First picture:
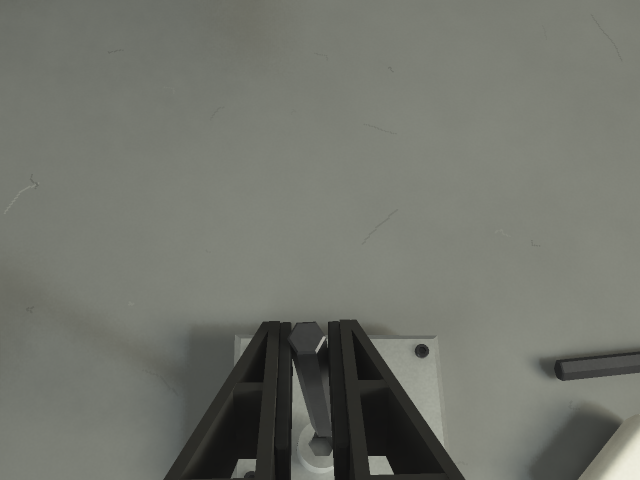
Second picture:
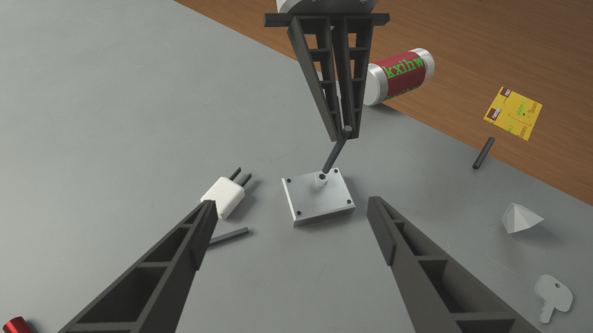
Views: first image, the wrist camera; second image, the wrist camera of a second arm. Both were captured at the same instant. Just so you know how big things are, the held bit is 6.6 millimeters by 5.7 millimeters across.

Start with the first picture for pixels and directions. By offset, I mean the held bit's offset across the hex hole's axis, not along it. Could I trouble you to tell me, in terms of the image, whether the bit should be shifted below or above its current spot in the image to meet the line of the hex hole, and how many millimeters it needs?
Below, 2.1 mm
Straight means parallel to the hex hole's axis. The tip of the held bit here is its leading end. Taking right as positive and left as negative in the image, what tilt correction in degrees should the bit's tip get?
-8°
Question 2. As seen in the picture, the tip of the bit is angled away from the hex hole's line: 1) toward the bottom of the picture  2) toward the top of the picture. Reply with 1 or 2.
1
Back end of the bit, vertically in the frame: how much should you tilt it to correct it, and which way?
2°, down
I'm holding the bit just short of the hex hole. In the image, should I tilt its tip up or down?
Up
